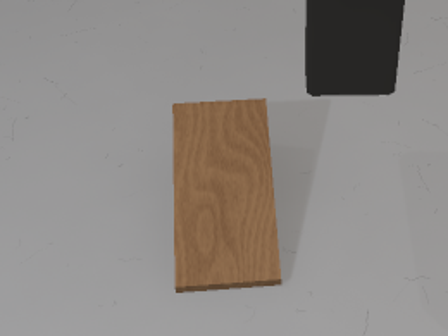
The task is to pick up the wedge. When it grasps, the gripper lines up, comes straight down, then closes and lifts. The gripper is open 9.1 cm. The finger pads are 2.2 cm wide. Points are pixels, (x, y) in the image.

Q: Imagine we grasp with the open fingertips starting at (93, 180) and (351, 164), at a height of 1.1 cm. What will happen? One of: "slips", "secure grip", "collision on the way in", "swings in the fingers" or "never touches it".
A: secure grip
